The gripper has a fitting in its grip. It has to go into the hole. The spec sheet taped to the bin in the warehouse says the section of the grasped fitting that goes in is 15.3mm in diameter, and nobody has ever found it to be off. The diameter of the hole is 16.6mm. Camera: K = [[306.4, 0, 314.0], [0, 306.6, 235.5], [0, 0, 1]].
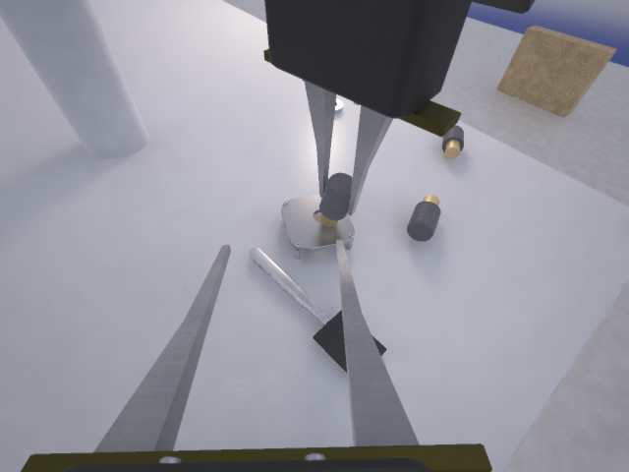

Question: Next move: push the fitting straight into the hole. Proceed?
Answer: Not yet. Tilt the fitting's tail end 9 deg left and 6 deg farther from the camera, pivoting on its tip. Shift the fitting 5.9 mm left and 6.3 mm farther from the camera. Then push it straight in.
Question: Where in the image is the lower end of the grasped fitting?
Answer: (328, 220)
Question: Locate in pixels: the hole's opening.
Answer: (322, 216)
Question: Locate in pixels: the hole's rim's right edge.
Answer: (332, 217)
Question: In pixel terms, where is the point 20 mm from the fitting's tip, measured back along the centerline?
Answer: (334, 205)
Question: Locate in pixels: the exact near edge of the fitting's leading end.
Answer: (328, 227)
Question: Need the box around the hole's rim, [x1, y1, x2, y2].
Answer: [313, 209, 332, 223]
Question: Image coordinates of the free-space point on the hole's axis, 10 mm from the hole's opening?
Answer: (323, 207)
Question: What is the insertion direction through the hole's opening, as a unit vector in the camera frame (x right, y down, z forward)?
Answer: [-0.06, 0.65, 0.76]
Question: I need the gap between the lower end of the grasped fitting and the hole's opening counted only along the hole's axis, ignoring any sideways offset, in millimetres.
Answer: 2.2
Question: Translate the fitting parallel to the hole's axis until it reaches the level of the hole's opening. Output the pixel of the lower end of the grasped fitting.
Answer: (328, 222)
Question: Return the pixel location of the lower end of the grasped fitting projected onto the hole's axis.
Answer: (322, 214)
